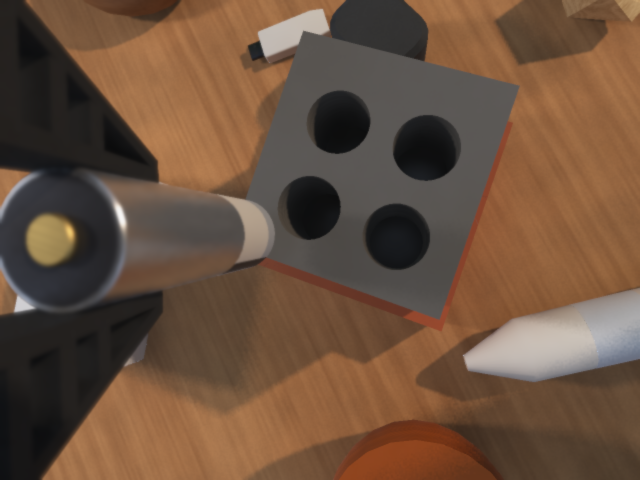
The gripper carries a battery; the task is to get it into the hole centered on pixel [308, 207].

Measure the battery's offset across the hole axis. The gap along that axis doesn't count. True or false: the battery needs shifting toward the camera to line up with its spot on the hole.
True
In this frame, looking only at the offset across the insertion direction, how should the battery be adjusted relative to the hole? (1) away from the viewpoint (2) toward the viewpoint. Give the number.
2
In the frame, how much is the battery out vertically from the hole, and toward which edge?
13.0 mm, toward the bottom edge
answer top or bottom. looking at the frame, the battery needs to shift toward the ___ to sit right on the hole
top
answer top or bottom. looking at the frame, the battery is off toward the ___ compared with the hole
bottom
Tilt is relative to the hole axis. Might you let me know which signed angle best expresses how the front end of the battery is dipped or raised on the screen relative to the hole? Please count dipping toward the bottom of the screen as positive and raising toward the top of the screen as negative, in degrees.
-4°
